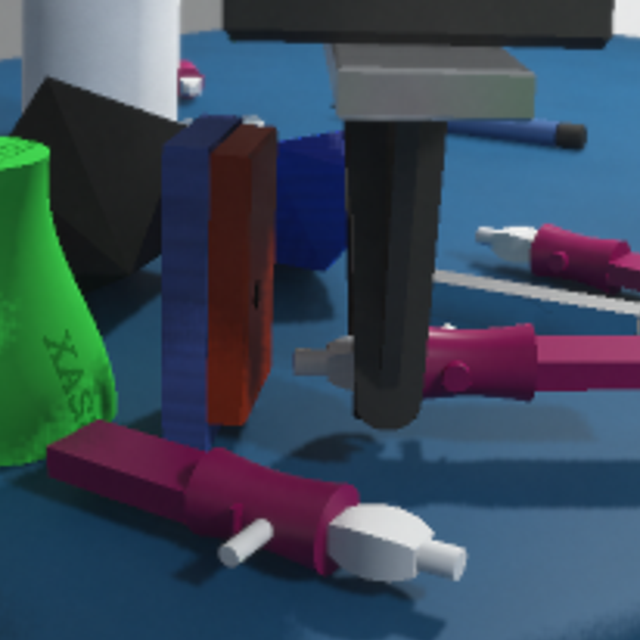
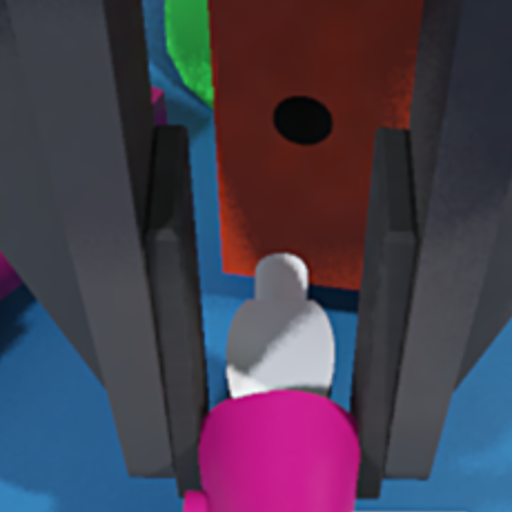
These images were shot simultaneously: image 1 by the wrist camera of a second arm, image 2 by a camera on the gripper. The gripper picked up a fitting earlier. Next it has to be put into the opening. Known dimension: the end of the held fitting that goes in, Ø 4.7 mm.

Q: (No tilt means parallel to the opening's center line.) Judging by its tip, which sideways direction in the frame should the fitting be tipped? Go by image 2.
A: Right
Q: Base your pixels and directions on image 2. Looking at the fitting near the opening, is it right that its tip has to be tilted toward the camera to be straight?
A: Yes
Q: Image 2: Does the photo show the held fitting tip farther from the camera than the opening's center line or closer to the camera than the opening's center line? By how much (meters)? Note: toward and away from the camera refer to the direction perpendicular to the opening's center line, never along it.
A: 0.0114 m farther
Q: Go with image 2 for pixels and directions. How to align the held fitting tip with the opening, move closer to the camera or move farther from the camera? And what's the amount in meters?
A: 0.0114 m closer
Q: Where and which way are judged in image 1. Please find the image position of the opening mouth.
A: (256, 294)
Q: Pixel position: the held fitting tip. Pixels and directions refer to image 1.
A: (294, 362)
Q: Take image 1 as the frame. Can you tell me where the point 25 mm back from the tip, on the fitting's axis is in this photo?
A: (439, 362)
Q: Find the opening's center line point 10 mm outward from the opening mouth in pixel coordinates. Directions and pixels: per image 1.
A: (314, 299)
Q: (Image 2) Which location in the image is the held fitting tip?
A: (280, 271)
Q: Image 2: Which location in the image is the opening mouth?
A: (302, 121)
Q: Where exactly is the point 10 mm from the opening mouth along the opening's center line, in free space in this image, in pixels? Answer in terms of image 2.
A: (284, 203)
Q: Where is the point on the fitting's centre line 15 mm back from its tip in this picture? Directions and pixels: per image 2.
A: (279, 400)
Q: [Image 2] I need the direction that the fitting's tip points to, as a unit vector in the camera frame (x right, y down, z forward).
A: [0.00, -0.85, 0.52]
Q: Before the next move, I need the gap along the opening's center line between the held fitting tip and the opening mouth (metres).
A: 0.0069
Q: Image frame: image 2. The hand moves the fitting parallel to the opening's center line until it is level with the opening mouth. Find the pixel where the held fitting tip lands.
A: (292, 217)
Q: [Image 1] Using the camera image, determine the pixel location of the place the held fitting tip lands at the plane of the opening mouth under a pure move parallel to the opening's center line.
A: (254, 358)
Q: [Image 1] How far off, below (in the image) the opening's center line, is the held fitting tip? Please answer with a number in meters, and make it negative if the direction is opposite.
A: 0.0110
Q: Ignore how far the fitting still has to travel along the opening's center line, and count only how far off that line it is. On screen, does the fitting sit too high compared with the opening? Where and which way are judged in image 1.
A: No
